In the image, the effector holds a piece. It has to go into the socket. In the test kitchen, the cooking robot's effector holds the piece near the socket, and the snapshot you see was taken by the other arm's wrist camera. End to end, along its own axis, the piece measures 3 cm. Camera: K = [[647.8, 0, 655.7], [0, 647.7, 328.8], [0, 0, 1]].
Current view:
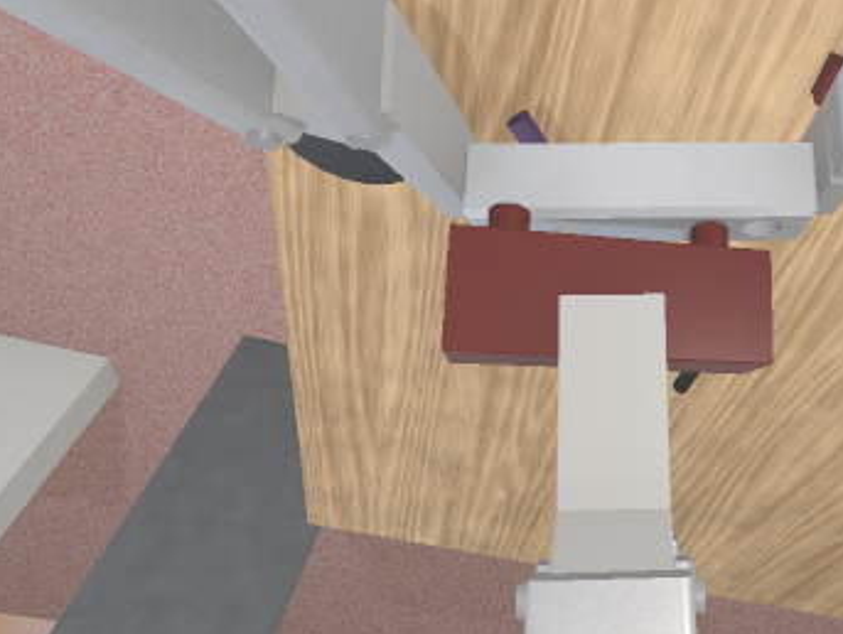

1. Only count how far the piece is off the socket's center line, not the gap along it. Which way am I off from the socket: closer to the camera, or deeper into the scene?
Closer to the camera.

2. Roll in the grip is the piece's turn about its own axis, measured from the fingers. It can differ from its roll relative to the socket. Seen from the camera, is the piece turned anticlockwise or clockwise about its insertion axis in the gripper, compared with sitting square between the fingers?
Clockwise

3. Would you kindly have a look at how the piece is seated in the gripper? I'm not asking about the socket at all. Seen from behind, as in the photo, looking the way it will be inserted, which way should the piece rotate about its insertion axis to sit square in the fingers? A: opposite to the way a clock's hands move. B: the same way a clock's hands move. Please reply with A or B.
A

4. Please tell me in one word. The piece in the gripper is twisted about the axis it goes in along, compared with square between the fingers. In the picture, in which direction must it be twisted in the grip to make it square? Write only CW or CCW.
CCW

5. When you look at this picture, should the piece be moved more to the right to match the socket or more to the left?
right

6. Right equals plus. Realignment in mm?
11.6 mm

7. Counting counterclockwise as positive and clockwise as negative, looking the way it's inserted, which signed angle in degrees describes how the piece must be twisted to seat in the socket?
12°

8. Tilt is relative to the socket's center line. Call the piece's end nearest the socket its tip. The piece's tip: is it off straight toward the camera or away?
Toward, by 2°.

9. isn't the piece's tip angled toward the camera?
yes

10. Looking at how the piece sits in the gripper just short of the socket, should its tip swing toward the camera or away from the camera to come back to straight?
Its tip should swing 2° away from the camera.
